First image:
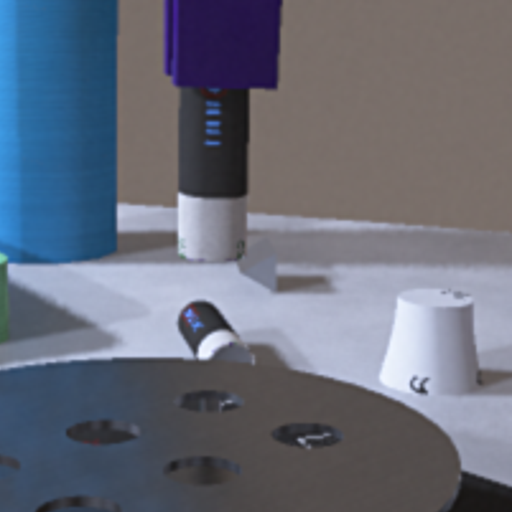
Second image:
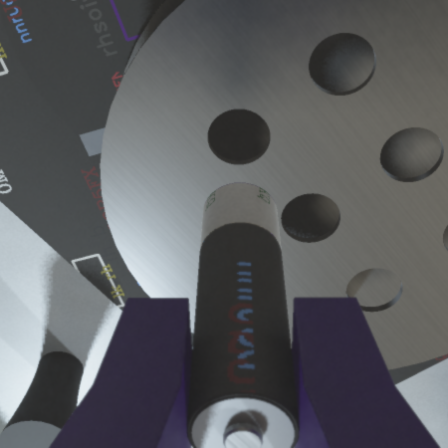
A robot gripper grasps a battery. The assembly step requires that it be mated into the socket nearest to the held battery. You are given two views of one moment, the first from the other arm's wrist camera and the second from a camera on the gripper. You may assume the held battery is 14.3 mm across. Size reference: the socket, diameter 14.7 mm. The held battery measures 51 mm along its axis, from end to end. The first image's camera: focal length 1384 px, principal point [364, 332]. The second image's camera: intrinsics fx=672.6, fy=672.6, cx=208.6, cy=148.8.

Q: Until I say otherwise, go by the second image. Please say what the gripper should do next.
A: It's lined up and straight, so slide it straight in.
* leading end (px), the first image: [212, 255]
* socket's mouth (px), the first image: [209, 401]
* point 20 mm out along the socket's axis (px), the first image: [210, 311]
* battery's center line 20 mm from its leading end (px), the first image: [213, 160]
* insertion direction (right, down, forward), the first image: [-0.04, 0.96, 0.27]
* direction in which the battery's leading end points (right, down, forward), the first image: [-0.04, 0.96, 0.27]
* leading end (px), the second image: [239, 213]
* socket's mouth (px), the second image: [238, 137]
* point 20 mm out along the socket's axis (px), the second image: [239, 181]
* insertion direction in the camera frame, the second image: [0.03, -0.47, 0.88]
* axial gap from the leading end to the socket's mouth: 32 mm
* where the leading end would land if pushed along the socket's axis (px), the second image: [238, 136]
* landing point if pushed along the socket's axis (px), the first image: [210, 401]
